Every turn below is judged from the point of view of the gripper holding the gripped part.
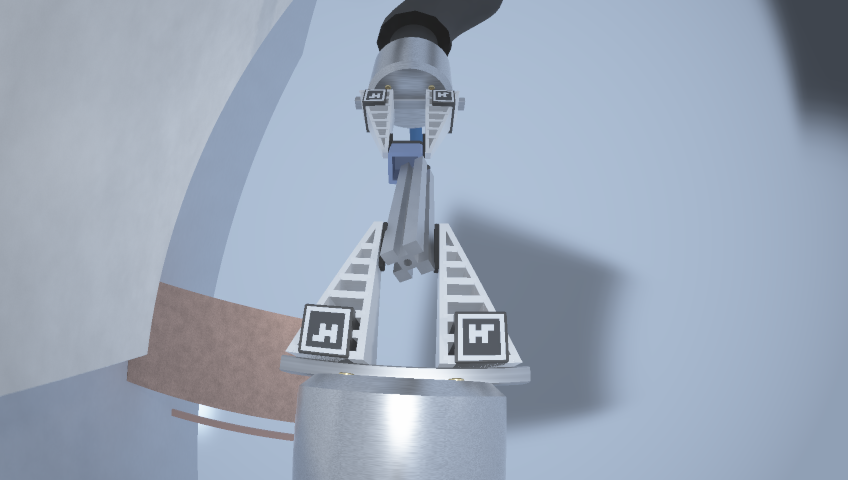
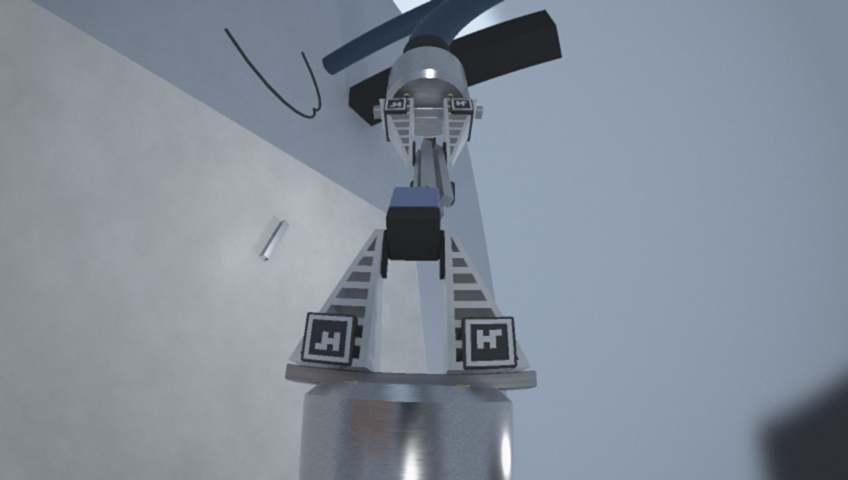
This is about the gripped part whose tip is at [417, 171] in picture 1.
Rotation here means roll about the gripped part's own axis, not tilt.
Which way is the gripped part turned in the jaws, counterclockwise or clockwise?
Counterclockwise

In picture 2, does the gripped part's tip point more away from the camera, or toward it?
Toward
